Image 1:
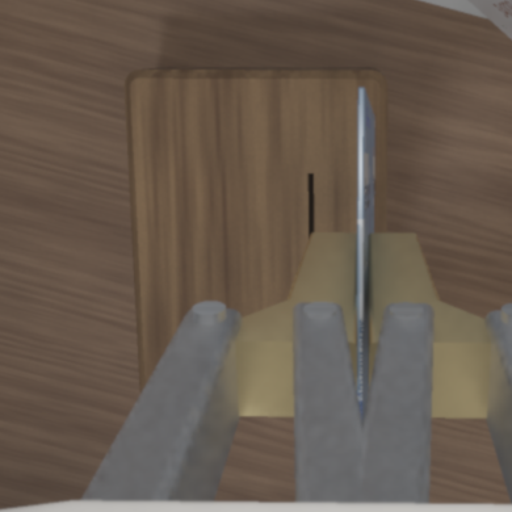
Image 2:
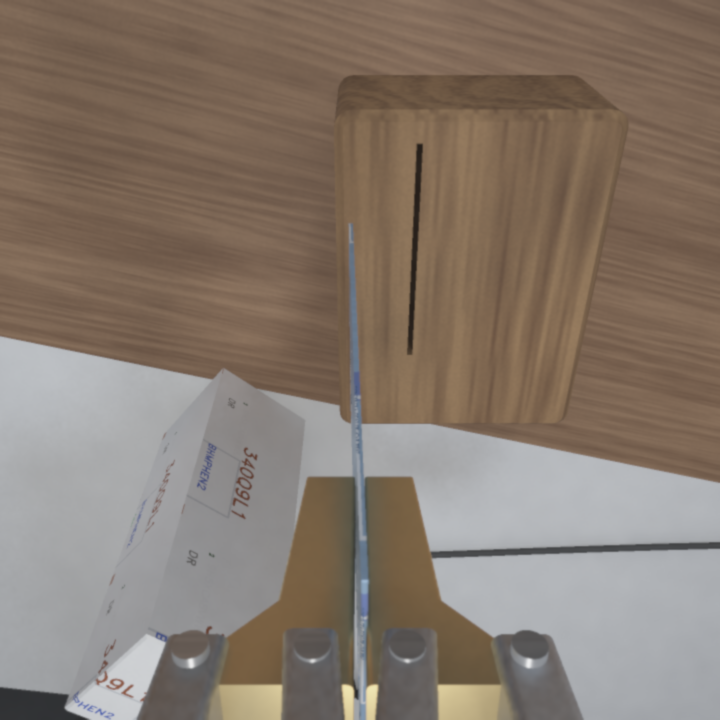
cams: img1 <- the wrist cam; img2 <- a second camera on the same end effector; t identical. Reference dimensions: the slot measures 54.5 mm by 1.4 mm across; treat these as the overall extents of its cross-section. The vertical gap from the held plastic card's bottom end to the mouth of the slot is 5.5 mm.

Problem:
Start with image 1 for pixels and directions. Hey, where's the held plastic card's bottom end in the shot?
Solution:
[372, 231]
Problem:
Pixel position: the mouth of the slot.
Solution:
[311, 282]
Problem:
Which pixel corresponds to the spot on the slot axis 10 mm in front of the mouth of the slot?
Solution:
[309, 293]
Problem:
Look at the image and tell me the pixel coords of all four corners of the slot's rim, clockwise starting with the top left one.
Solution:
[308, 177], [313, 177], [315, 382], [309, 382]
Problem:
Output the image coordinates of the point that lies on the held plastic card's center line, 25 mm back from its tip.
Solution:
[369, 240]
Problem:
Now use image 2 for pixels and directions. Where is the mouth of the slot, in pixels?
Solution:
[414, 259]
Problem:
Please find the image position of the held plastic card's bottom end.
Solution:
[351, 321]
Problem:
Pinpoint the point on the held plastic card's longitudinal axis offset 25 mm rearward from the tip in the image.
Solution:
[353, 393]
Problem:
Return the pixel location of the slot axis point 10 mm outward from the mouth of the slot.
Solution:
[417, 278]
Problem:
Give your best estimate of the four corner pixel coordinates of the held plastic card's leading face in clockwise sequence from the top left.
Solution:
[348, 228], [352, 228], [353, 397], [350, 397]
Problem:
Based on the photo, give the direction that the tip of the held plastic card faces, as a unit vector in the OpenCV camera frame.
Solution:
[-0.03, -0.66, 0.75]
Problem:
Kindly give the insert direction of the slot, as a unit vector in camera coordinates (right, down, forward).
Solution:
[0.00, -0.56, 0.83]
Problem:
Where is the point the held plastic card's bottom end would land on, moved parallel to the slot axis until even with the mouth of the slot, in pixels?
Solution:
[351, 310]
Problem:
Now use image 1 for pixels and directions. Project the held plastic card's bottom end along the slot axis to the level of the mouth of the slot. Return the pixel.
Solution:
[372, 227]
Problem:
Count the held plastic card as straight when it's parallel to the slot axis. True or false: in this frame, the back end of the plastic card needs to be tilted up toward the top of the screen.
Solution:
False
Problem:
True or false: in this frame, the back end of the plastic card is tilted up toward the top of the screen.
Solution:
True
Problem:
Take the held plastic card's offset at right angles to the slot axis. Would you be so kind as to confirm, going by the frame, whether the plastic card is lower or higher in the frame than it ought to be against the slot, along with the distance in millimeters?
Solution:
Higher, 14.0 mm
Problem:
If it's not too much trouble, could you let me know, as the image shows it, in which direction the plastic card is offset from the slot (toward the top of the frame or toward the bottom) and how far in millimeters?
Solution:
Toward the top of the frame, 14.0 mm
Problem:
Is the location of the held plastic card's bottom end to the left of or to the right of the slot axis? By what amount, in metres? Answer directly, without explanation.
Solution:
0.0149 m right
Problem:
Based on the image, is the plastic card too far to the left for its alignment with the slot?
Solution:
No
